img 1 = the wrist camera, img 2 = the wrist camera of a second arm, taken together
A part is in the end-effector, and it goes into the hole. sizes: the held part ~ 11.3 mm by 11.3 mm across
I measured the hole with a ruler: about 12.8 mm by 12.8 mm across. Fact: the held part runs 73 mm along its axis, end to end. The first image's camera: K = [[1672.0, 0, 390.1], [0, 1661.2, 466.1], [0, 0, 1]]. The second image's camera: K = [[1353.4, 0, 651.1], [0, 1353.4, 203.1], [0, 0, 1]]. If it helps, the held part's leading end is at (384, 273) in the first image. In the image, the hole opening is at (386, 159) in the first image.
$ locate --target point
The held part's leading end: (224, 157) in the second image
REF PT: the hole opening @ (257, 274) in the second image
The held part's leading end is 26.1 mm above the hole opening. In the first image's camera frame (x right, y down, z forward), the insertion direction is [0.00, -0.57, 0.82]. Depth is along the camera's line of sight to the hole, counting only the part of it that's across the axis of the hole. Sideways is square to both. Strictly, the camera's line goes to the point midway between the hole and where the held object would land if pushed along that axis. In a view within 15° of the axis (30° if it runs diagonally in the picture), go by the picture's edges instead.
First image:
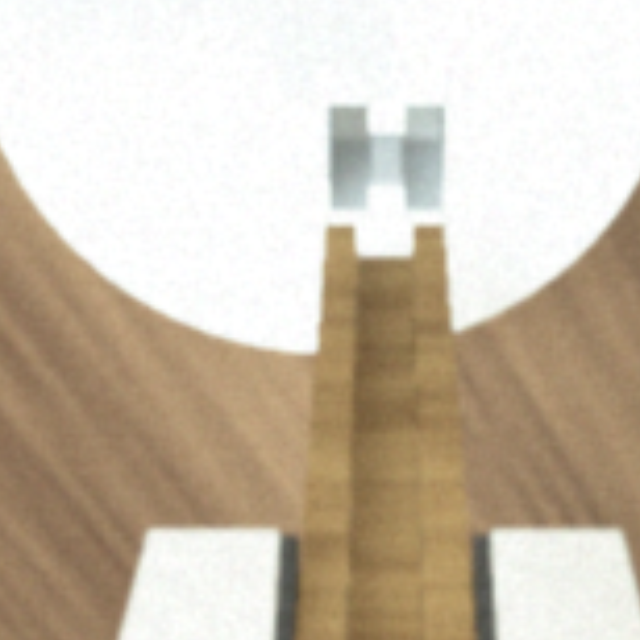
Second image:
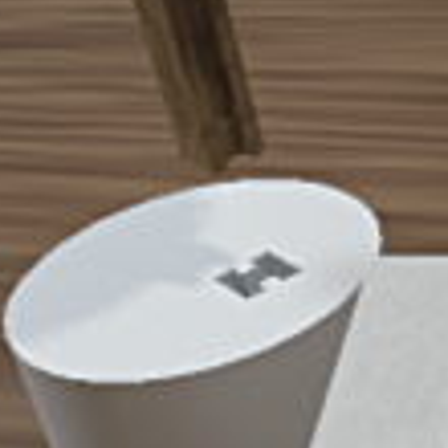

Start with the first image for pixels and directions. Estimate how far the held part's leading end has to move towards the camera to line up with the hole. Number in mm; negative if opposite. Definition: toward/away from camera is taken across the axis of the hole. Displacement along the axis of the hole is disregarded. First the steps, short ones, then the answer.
The first image: tip at (384, 273), hole at (386, 159)
The second image: tip at (224, 157), hole at (257, 274)
Let g be the gap along the axis, d the offset away from the first image's camera, and s the offset to the right in the first image
s ≈ -0.2 mm
In the first image it looks 10.7 mm out along the axis: 0.41 g + 0.91 d = 10.7
In the second image it looks 22.6 mm out along the axis: 0.87 g - 0.44 d + 0.21 s = 22.6
Solving: g = 26.0 mm, d = 0.0 mm
Final answer: 0.0

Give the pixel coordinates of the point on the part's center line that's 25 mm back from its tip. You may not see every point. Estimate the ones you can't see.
(385, 416)

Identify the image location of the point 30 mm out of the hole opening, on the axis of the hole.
(386, 293)

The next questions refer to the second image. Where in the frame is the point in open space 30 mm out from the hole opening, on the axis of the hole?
(219, 138)

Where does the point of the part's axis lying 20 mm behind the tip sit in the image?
(196, 59)

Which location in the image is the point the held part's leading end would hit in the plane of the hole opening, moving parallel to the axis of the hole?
(257, 275)

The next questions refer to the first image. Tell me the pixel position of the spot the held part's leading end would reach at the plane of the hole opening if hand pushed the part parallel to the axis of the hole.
(384, 160)
